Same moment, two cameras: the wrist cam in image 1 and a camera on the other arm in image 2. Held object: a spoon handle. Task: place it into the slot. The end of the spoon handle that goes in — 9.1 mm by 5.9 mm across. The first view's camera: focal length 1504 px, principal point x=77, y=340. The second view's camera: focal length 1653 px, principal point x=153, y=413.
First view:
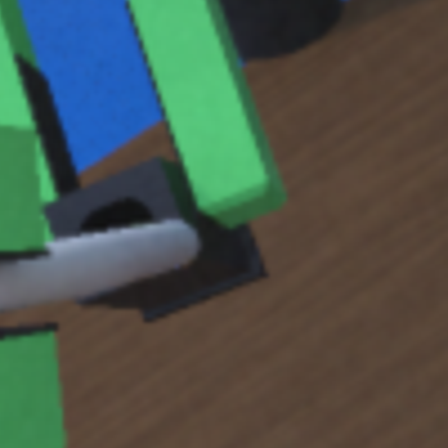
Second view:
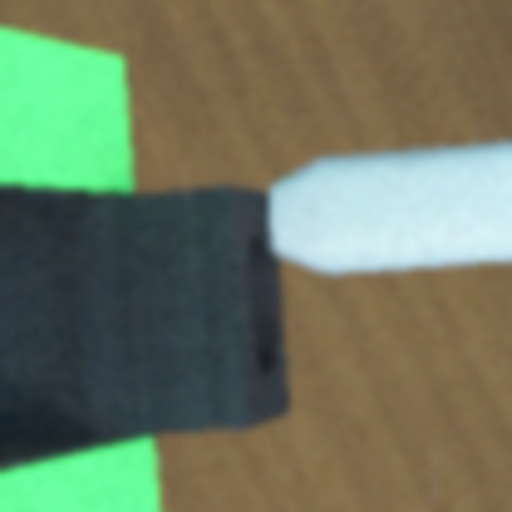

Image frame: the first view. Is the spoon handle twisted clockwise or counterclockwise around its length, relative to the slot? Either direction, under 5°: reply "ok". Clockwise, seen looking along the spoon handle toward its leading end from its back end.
Clockwise
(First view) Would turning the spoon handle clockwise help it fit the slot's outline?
No.
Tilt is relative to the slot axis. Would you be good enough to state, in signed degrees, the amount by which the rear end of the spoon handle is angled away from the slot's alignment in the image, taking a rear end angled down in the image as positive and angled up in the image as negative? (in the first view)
+6°
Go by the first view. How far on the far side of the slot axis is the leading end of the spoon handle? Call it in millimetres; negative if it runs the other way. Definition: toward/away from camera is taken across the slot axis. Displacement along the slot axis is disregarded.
-8.0
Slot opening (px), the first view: x=116, y=231
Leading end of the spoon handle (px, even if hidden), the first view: x=171, y=243
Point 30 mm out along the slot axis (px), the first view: x=39, y=212
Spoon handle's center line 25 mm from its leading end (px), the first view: x=123, y=255
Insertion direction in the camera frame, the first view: [0.32, 0.00, 0.95]
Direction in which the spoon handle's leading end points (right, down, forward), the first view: [0.29, -0.12, 0.95]
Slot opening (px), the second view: x=262, y=305
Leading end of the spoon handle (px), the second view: x=273, y=220
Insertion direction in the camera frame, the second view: [-0.95, 0.06, 0.30]
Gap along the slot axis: 0.4 mm
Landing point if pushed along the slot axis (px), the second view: x=268, y=220
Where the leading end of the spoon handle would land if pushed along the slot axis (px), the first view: x=172, y=244
